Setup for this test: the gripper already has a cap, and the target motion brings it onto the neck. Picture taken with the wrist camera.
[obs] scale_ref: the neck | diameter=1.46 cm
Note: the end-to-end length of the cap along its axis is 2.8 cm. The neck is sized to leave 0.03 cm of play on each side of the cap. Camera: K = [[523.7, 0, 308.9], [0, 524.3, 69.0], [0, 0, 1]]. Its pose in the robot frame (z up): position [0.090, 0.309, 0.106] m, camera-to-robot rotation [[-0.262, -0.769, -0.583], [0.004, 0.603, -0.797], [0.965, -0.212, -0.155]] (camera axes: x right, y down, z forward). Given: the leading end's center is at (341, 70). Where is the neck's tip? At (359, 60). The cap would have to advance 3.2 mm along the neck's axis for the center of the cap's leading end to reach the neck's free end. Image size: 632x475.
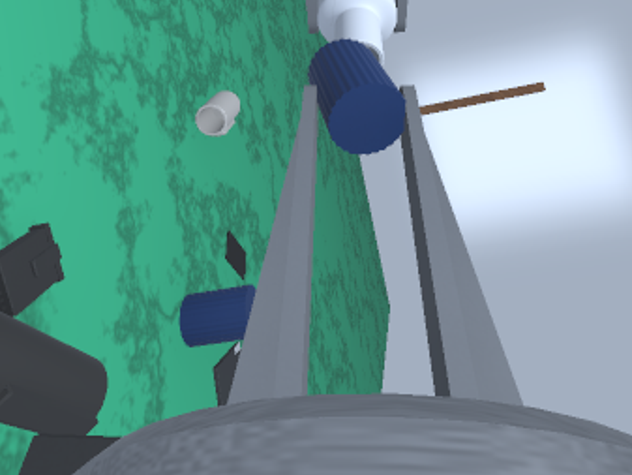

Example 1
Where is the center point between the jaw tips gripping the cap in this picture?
(358, 95)
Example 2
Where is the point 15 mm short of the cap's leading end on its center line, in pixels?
(354, 94)
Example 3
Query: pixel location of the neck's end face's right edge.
(384, 60)
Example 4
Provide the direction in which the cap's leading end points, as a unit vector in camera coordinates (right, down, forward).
[-0.18, -0.42, 0.89]
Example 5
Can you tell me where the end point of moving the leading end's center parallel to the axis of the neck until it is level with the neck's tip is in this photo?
(341, 64)
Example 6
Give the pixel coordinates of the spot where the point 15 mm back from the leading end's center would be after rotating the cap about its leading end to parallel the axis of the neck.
(342, 104)
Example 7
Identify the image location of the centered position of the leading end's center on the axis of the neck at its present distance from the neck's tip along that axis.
(359, 67)
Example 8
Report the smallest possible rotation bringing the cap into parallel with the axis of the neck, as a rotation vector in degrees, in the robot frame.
[-15, 0, 9]
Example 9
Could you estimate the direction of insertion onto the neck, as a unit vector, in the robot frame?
[0.00, -1.00, 0.05]
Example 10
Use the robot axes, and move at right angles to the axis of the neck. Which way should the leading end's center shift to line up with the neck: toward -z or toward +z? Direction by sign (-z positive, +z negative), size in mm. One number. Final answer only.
-5.3
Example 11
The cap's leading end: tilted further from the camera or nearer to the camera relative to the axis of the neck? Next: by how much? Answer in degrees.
12° further
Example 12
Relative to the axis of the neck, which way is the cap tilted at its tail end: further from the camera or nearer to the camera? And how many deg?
12° nearer
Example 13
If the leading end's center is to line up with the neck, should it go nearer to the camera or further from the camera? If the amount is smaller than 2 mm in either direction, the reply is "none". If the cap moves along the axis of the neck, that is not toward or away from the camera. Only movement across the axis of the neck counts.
none
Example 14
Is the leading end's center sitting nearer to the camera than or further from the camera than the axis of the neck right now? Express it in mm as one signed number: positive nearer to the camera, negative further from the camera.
-1.0
